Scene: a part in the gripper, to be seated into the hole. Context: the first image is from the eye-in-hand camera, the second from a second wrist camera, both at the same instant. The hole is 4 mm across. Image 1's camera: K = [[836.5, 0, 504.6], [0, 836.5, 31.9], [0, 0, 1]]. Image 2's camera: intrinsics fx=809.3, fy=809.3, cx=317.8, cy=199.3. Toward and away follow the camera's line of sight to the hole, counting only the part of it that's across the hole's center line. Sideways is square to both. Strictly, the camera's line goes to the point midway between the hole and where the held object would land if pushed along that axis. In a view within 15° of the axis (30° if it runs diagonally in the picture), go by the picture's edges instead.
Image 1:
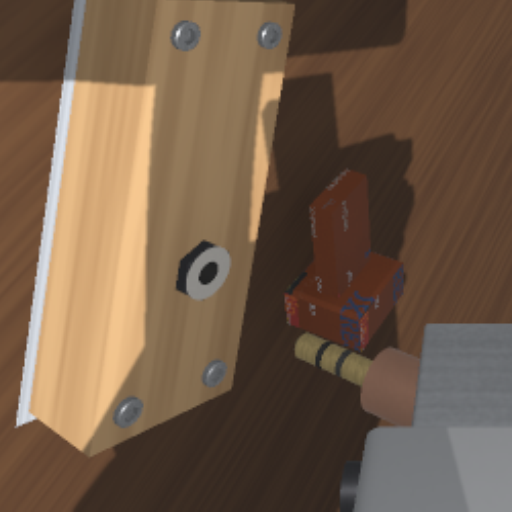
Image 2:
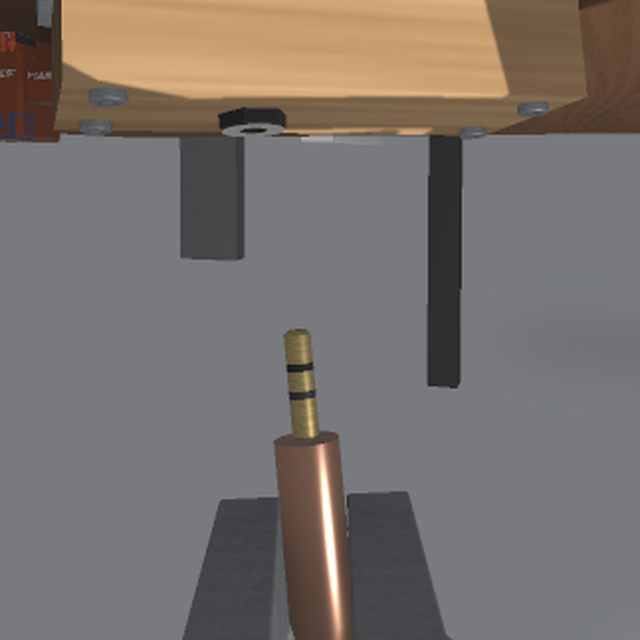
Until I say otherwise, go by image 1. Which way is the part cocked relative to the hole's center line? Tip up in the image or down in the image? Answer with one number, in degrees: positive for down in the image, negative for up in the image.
3
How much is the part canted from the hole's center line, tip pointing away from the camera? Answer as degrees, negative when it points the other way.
0
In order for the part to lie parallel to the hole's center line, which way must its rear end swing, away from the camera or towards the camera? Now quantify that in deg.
0 degrees
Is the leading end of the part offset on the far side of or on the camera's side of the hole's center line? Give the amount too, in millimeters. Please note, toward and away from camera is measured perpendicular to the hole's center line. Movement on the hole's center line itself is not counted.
camera's side, 8.0 mm
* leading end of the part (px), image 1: [300, 344]
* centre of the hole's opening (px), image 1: [208, 273]
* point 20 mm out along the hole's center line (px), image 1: [296, 318]
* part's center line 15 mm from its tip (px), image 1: [386, 382]
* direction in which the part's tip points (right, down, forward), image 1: [-0.88, -0.17, 0.45]
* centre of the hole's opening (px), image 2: [253, 130]
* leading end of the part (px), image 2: [296, 330]
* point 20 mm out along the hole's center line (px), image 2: [260, 270]
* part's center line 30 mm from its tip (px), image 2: [317, 564]
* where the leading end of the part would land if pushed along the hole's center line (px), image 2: [285, 118]
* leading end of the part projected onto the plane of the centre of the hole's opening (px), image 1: [169, 273]
